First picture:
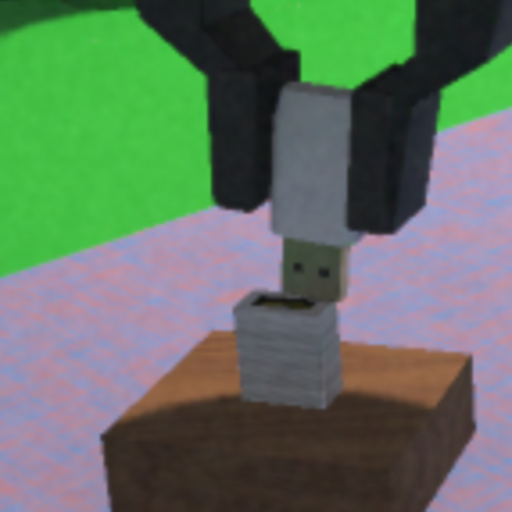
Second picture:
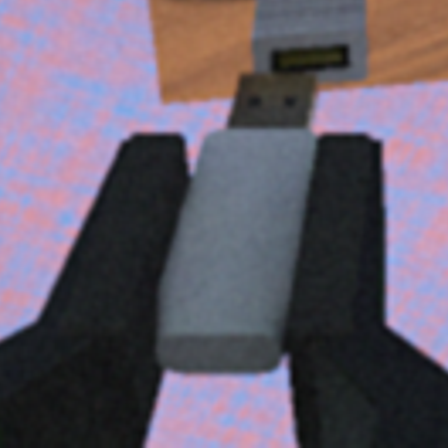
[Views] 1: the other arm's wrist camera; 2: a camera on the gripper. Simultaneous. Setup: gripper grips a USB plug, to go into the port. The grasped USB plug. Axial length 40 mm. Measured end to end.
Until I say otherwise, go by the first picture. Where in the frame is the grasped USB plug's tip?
(314, 294)

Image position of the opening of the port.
(284, 302)

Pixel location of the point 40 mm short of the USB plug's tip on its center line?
(323, 90)

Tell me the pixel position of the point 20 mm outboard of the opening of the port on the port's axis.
(276, 203)

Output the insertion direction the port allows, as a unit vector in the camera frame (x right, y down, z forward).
[0.07, 0.94, 0.33]

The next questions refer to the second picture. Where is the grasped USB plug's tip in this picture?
(279, 82)

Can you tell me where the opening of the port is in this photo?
(310, 59)

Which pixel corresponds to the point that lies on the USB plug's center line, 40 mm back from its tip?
(219, 353)

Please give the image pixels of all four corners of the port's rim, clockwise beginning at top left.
(268, 49), (349, 43), (350, 68), (270, 74)

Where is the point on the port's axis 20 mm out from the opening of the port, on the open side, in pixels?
(303, 167)

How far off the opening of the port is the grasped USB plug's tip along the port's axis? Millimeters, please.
0.8 mm

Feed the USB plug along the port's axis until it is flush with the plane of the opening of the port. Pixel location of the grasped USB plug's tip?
(280, 78)

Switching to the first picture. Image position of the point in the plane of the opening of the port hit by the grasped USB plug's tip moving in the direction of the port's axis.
(314, 298)

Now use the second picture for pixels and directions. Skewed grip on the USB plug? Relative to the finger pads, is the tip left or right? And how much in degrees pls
0°

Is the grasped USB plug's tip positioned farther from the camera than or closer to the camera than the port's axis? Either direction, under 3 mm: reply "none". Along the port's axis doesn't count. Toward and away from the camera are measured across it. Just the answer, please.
farther

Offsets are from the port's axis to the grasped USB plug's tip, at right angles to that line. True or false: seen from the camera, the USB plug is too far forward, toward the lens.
False

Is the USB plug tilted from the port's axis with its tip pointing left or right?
right

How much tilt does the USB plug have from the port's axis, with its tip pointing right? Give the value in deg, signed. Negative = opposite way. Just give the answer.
6

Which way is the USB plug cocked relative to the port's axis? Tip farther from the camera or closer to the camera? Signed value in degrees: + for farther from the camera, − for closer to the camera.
-3

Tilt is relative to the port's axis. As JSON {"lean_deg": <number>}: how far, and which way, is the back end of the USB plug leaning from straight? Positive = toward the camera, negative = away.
{"lean_deg": -3}

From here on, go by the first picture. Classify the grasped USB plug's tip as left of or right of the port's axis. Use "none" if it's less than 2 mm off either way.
right
